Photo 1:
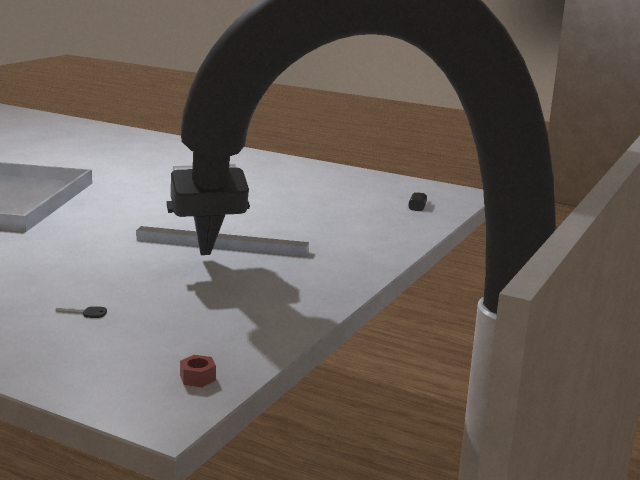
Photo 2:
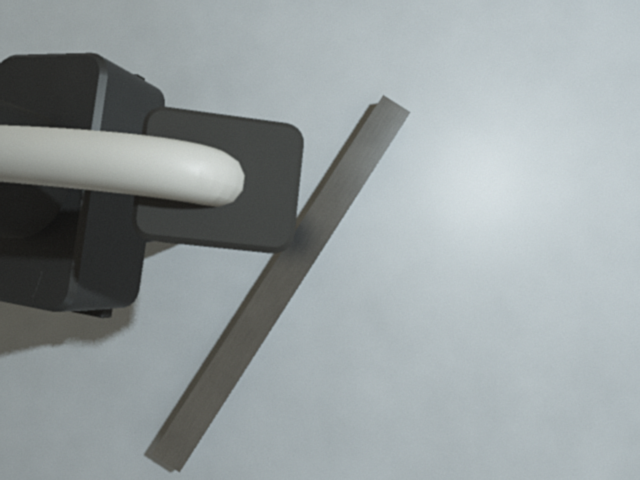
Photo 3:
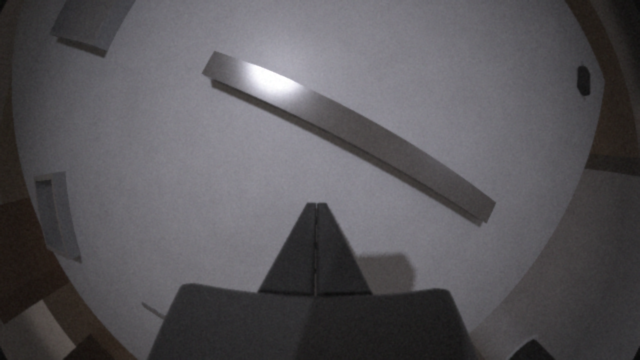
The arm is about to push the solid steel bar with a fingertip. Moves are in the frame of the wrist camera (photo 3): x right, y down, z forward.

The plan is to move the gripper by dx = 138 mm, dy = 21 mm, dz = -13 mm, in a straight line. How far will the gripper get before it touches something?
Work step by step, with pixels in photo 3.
Path of the gripper's tip: [316, 207] to [498, 230]
Height above the table: 10 mm to 27 mm
Nothing is in the way.
Answer: All the way
